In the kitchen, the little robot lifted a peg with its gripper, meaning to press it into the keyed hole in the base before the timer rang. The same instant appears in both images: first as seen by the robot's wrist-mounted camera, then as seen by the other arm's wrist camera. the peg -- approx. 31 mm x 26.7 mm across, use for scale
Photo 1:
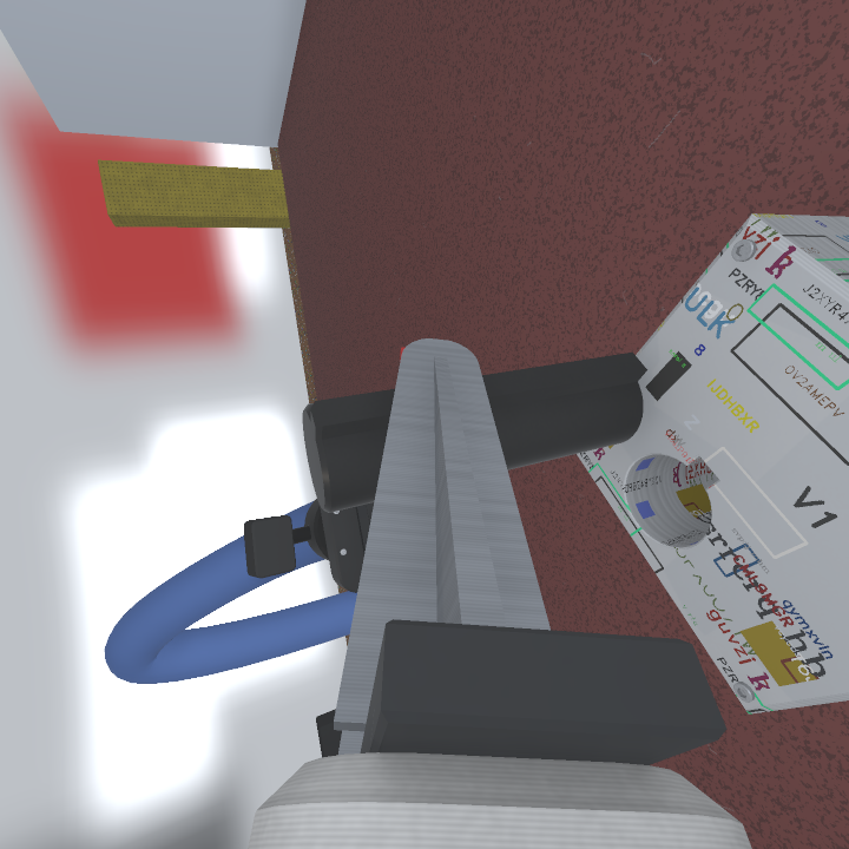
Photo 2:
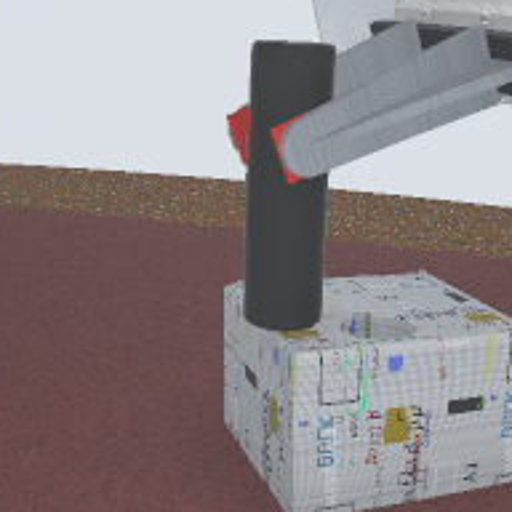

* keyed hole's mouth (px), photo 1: (663, 500)
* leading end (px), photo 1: (610, 400)
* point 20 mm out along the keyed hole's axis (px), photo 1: (611, 517)
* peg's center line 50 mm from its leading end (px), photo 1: (466, 429)
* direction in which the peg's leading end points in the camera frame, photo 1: [0.93, -0.17, 0.33]
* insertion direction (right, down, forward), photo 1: [0.91, -0.16, 0.38]
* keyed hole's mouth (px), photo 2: (377, 326)
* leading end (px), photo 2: (282, 318)
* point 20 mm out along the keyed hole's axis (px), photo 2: (380, 269)
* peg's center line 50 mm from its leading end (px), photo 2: (287, 172)
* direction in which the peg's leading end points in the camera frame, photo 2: [-0.08, 0.94, 0.34]
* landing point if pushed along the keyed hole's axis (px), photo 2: (282, 325)
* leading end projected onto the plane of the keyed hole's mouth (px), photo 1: (616, 399)
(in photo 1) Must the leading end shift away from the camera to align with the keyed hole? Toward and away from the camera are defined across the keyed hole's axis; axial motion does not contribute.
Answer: no
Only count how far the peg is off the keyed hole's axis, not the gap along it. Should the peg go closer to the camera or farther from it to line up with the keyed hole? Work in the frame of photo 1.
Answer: Closer
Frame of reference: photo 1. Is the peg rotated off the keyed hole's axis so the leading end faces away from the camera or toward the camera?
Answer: toward
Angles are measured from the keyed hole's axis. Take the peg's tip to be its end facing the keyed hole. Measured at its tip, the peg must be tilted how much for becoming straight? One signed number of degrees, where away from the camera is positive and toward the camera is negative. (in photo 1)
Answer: +3°
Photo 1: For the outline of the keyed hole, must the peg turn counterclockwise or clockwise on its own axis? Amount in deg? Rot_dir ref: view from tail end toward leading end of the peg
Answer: 0 degrees
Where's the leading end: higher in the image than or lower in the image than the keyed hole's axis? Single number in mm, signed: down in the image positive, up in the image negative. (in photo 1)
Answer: -32.3
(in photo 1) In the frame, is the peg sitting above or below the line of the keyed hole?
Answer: Above
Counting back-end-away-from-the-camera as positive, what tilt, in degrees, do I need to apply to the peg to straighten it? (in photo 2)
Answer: 3 degrees
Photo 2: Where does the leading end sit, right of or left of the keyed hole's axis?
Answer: left
